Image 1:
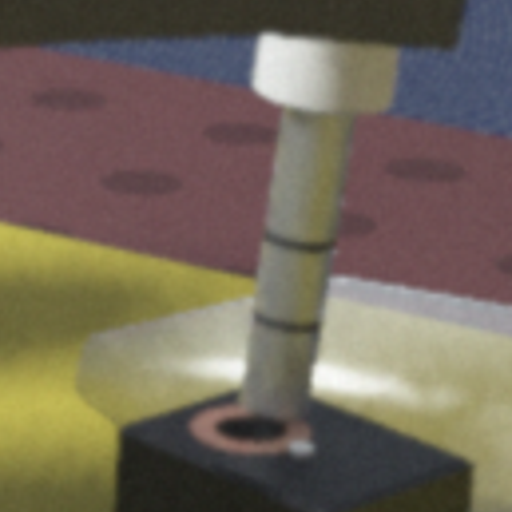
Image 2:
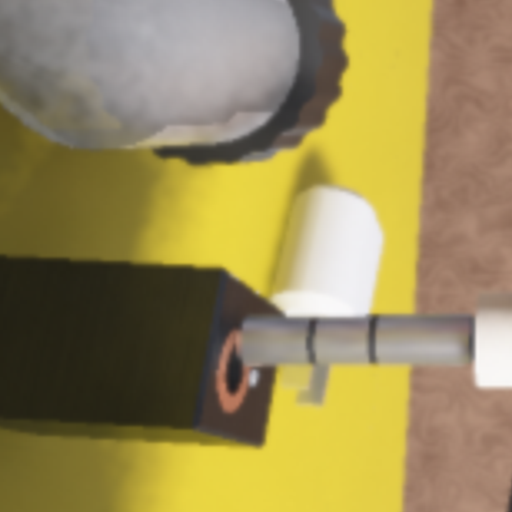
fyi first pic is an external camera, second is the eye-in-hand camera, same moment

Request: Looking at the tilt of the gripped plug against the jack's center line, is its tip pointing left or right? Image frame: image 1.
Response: Left
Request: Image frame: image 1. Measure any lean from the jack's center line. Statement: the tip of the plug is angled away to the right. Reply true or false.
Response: false
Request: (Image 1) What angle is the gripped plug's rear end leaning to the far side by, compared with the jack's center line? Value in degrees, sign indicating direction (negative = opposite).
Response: 1
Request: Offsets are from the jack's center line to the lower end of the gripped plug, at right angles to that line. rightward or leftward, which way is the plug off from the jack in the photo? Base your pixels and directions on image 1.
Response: rightward
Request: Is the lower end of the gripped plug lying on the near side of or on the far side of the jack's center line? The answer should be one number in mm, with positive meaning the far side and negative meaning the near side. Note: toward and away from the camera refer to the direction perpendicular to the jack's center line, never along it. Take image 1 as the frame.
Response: 3
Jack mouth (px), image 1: (250, 429)
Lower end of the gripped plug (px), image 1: (272, 414)
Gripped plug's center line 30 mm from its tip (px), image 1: (322, 94)
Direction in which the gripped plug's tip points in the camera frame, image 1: [-0.11, 0.94, 0.33]
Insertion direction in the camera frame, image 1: [-0.02, 0.94, 0.34]
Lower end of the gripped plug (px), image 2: (240, 340)
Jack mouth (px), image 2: (235, 369)
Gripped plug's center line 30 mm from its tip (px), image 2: (479, 338)
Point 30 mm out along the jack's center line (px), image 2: (472, 382)
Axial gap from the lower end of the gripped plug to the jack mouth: 0 mm
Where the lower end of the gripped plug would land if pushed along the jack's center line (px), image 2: (238, 340)
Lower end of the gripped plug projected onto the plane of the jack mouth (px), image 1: (272, 418)
